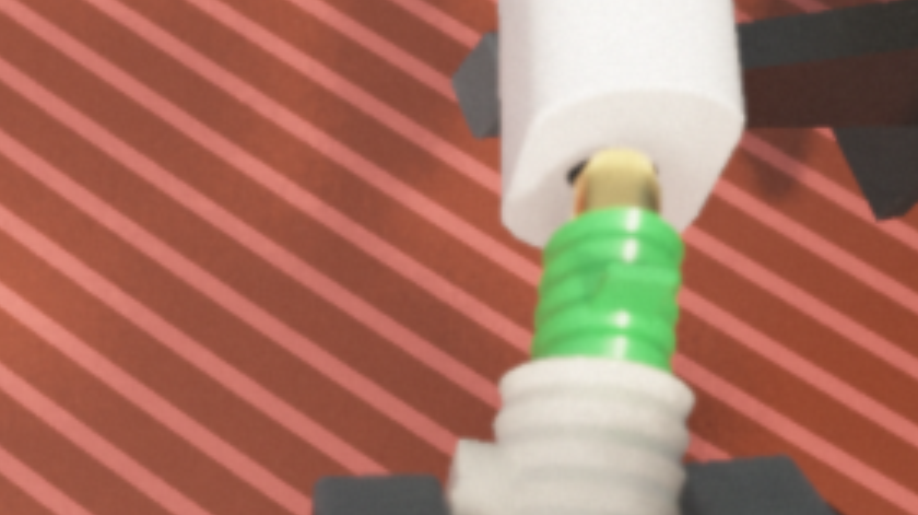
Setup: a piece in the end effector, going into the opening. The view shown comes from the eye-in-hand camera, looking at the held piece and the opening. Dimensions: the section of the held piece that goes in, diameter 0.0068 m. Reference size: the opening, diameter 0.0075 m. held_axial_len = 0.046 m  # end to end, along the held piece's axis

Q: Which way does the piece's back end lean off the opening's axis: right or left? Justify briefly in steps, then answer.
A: Leading end at (621, 162)
20 mm back along its center line: (595, 407)
If it were straight, that would be at (630, 411)
The difference has a component of 35.7 px left
At about 14.09 px/mm, that's 35.7 / 14.09 = 2.5 mm
Its back end leans asin(2.5 / 20) = 7° that way, so its leading end points right
Answer: Left

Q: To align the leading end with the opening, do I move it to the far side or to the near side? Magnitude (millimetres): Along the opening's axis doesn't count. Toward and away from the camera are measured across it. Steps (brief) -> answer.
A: Leading end at (621, 162), opening at (612, 175)
Gap along the axis ≈ 3.1 mm
Pushed straight in, it lands at (619, 127)
Its miss has a component of 47.5 px to the near side
Scale that way ≈ 5.78 px/mm
Offset = 47.5 / 5.78 = 8.2 mm
Answer: Far side, 8.2 mm

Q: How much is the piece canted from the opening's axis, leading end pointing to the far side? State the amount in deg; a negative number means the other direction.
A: 2
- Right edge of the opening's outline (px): (658, 171)
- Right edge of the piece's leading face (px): (649, 164)
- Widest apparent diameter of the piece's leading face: 57 px
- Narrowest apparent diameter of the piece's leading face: 27 px
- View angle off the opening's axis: 64°
